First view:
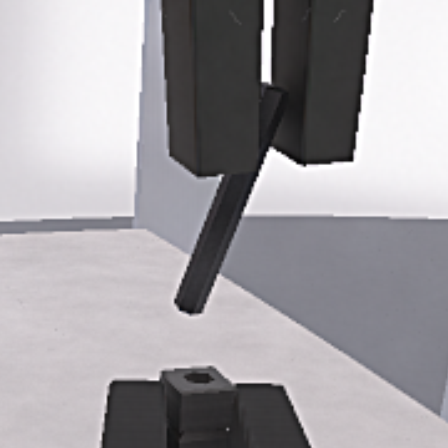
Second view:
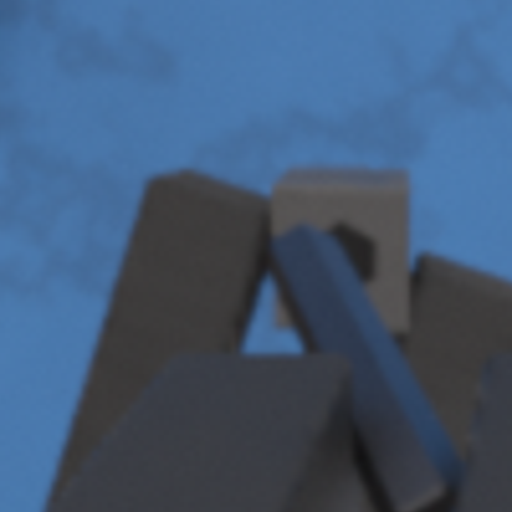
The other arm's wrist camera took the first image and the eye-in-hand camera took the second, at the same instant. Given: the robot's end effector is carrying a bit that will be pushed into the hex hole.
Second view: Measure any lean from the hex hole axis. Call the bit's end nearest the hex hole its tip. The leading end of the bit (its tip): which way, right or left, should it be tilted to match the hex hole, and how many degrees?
Right, 12°
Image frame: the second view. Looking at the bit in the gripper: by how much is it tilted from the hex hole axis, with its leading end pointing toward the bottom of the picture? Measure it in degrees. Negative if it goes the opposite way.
-14
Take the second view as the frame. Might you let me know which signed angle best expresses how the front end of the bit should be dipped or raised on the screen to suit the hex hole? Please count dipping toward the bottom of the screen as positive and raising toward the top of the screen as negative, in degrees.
+14°
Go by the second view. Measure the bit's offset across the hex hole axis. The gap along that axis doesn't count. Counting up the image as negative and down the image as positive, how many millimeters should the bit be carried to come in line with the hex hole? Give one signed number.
+1.4 mm
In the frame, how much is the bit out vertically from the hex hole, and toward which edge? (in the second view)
1.4 mm, toward the top edge
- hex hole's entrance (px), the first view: (198, 377)
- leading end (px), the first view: (187, 309)
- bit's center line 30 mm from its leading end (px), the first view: (259, 128)
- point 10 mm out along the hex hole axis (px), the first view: (202, 317)
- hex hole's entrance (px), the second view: (341, 259)
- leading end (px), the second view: (302, 256)
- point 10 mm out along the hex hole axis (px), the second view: (336, 276)
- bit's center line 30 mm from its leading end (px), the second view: (409, 469)
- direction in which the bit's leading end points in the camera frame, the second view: [-0.33, -0.44, 0.84]
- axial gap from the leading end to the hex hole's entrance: 11.0 mm
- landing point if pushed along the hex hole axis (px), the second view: (310, 239)
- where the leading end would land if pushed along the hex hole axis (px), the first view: (183, 375)
